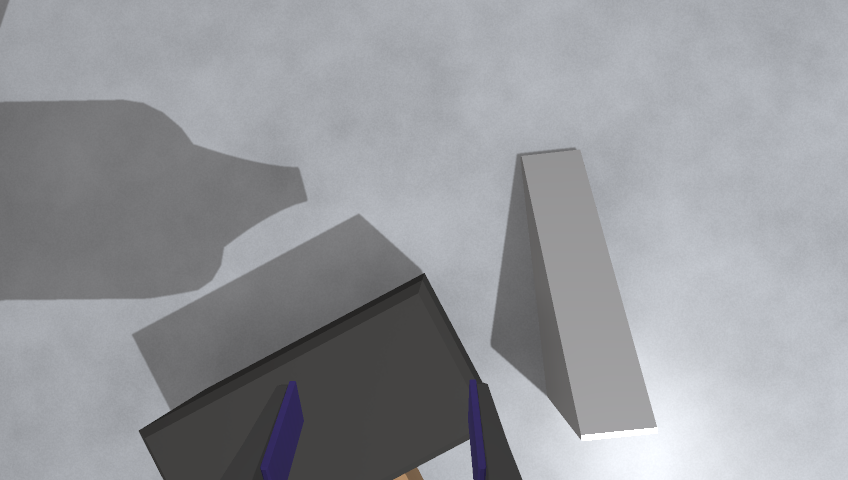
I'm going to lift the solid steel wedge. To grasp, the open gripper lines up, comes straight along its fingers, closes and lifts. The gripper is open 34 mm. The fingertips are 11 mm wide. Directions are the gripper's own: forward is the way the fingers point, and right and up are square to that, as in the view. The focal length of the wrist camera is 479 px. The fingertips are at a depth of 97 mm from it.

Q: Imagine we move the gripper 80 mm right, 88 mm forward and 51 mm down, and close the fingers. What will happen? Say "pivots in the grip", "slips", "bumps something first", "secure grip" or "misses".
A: bumps something first

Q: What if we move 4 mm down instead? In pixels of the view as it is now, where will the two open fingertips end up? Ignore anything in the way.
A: (303, 415) and (468, 414)

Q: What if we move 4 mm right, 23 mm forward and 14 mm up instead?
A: (331, 279) and (479, 277)

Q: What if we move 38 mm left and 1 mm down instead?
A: (115, 406) and (280, 405)

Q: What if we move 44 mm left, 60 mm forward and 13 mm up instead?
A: (194, 215) and (307, 214)
